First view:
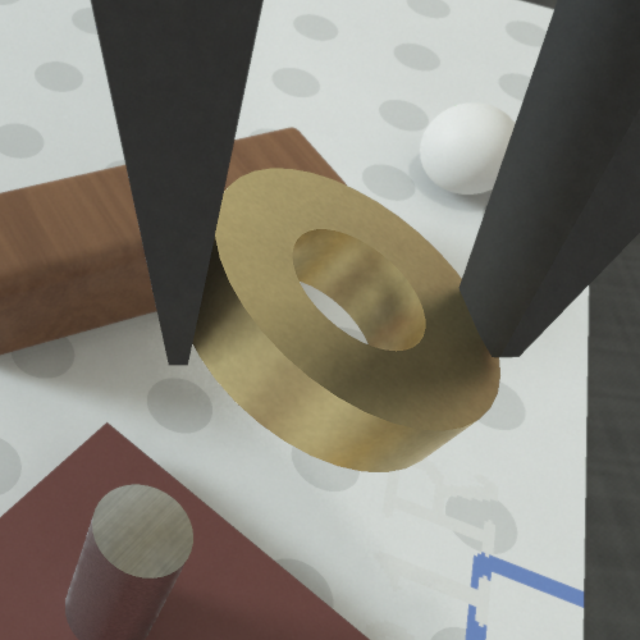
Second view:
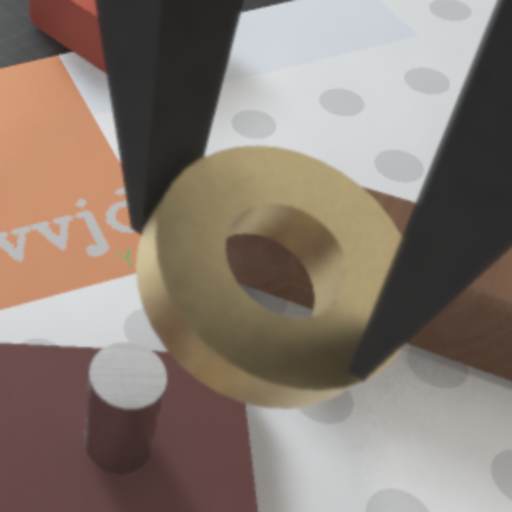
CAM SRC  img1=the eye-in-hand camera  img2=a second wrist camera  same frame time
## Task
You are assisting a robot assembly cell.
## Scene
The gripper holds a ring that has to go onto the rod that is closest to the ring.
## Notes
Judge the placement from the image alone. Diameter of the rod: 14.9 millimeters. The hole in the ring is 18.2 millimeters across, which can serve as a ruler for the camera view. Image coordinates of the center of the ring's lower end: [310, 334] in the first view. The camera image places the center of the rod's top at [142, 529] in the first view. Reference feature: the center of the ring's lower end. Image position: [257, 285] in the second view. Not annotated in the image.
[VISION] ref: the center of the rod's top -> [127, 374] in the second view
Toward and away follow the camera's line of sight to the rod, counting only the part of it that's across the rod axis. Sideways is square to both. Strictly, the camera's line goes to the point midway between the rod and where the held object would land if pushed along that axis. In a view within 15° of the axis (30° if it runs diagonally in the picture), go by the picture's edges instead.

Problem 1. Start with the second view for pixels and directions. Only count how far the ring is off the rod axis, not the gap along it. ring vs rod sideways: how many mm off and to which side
17.7 mm, right
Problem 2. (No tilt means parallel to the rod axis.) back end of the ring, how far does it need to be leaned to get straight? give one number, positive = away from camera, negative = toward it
+9°
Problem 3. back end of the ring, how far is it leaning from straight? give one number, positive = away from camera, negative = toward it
-9°
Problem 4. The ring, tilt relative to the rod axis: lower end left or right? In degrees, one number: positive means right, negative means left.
-15
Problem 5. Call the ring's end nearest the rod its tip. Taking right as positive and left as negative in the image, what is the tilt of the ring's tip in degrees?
-15°
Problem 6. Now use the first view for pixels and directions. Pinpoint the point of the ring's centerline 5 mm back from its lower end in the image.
[335, 310]
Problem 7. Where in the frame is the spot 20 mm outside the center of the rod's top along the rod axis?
[172, 459]
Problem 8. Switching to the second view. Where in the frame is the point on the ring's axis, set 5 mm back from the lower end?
[272, 272]
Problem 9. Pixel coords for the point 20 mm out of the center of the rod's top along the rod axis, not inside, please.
[136, 316]
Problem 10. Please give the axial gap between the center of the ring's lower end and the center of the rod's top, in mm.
35.9
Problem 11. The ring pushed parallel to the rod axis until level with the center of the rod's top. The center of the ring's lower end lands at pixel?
[219, 399]
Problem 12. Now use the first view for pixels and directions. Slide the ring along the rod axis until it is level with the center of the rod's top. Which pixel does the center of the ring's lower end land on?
[234, 478]
